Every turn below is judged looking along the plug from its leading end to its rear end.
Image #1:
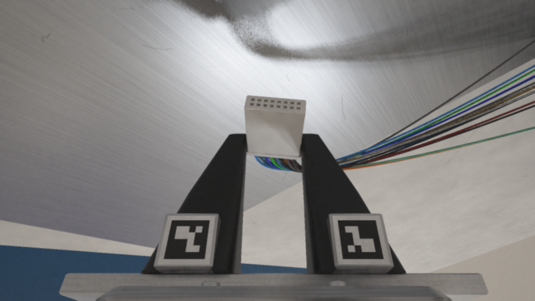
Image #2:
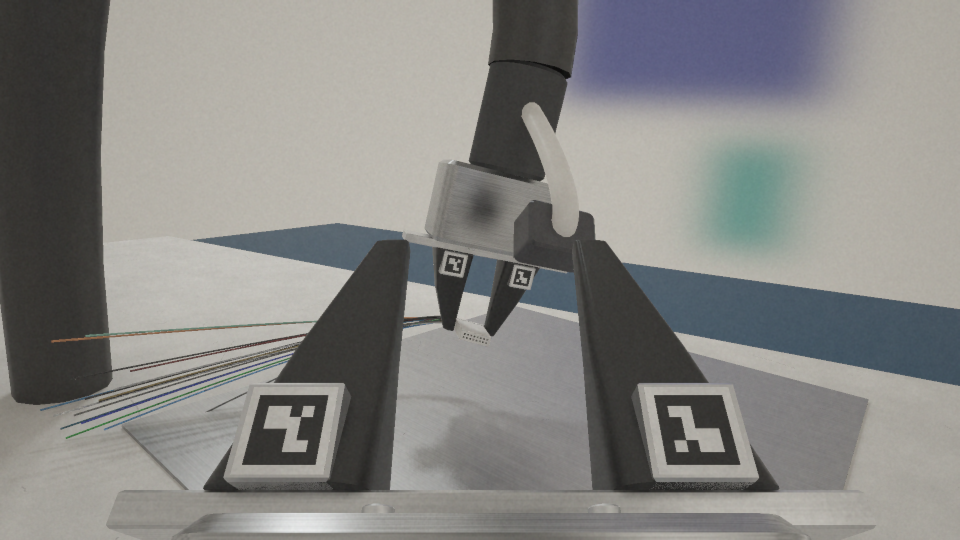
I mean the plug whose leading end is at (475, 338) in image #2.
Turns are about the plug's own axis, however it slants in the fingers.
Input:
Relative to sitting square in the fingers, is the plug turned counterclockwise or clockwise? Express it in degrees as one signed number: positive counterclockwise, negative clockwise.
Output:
-5.7
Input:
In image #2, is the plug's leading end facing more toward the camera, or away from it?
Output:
toward
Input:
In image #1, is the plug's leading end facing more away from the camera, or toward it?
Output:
toward
